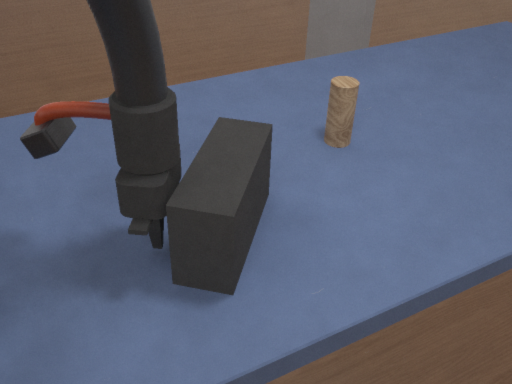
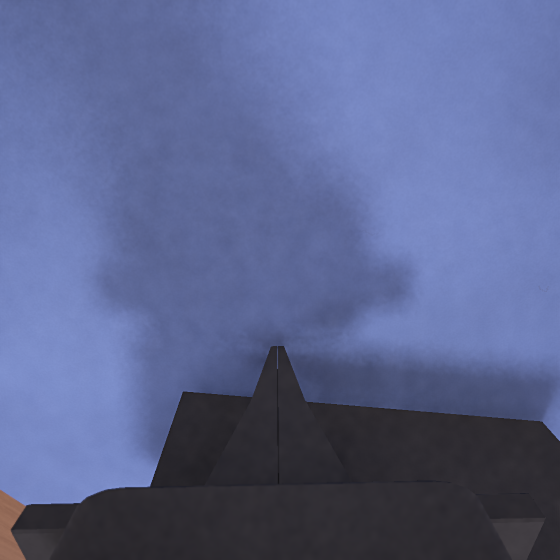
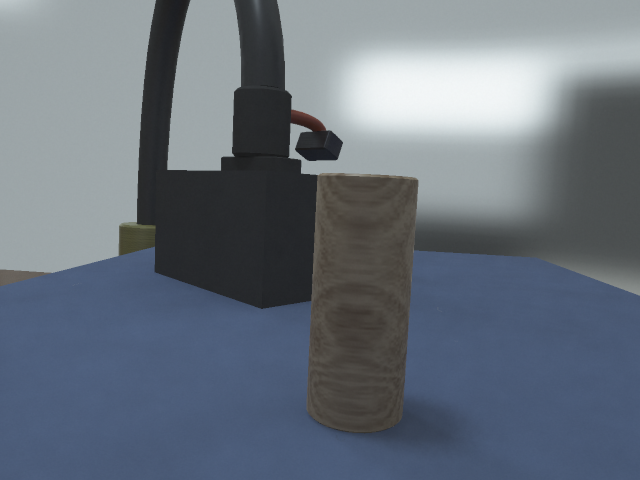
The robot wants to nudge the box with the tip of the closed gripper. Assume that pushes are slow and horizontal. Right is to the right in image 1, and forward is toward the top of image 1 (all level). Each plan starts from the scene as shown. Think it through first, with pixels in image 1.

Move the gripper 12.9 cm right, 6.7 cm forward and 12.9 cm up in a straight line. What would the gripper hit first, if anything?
Path of the gripper's tip: [158, 247] to [291, 104]
Height above the table: 0.7 cm to 13.6 cm
After 0.6 cm, the body of the gripper hits the box at [172, 195].
Answer: The box

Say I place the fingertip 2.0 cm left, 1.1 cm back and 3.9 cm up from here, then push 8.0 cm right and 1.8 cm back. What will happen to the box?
Center of mass: [225, 199]
Path: [131, 223] to [215, 238]
Looking along the push, its line passes 5.9 cm right of the center of mass.
Pushing on the right turns it counterclockwise.
Answer: It slides, and turns counterclockwise by about 25° (seen from above).

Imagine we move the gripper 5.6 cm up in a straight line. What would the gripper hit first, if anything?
Path of the gripper's tip: [158, 247] to [153, 203]
Height above the table: 0.7 cm to 6.3 cm
Nothing is in the way.
Answer: Nothing

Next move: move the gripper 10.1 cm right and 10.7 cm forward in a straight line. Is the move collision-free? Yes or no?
Path of the gripper's tip: [158, 247] to [257, 188]
Height above the table: 0.7 cm to 0.7 cm
After 0.7 cm, the body of the gripper hits the box at [173, 192].
Answer: No
